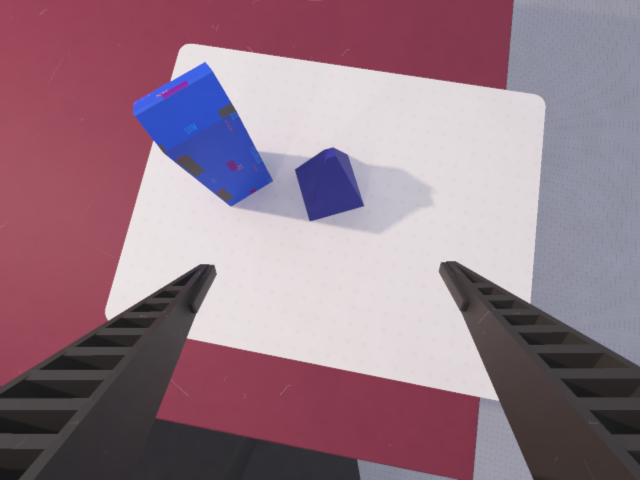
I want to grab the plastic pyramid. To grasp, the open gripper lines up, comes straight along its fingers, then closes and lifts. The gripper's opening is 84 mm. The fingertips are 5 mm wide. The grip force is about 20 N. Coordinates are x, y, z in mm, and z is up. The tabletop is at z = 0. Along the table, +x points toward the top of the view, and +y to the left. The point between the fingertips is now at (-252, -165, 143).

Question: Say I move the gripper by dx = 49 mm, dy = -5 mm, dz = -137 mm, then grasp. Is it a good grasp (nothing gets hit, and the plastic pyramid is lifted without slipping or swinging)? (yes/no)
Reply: no
